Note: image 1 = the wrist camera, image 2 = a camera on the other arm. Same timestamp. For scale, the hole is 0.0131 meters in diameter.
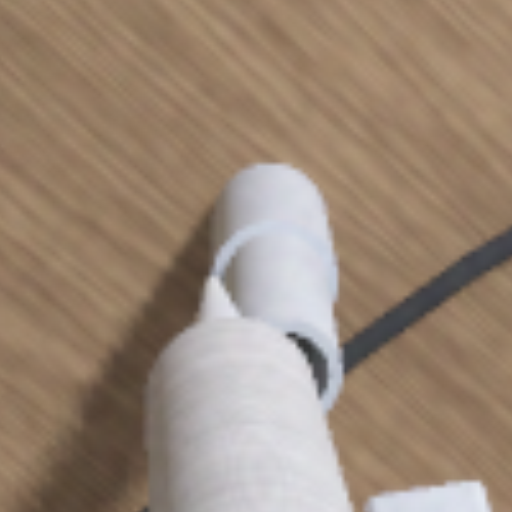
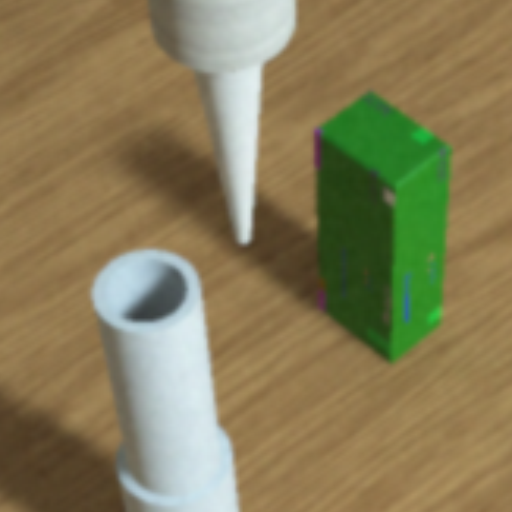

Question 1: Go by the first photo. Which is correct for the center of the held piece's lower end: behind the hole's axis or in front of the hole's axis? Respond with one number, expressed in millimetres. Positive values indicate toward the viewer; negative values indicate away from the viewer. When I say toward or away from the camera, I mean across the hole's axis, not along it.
14.7

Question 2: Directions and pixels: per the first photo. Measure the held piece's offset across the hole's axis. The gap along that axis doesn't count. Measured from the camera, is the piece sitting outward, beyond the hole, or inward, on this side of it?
Inward

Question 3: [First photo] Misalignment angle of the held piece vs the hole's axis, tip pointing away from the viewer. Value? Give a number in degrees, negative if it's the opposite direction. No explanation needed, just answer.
0

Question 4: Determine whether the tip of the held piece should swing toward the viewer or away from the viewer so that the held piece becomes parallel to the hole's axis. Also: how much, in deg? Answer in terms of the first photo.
0°

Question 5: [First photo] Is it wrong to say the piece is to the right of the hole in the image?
Yes

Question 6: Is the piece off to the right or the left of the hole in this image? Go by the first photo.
The left

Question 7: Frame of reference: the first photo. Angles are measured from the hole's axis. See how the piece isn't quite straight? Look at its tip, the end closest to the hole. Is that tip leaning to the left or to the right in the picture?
Left
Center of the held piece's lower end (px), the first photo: [212, 284]
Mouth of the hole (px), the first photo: [283, 375]
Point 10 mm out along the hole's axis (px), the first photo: [285, 401]
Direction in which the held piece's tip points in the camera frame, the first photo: [-0.04, -0.42, 0.90]
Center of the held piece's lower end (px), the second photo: [242, 237]
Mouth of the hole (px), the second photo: [146, 290]
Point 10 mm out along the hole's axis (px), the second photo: [138, 244]
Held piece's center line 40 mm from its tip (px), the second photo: [224, 37]
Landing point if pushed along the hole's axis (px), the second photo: [243, 247]
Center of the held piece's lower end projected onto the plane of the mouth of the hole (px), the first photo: [212, 279]
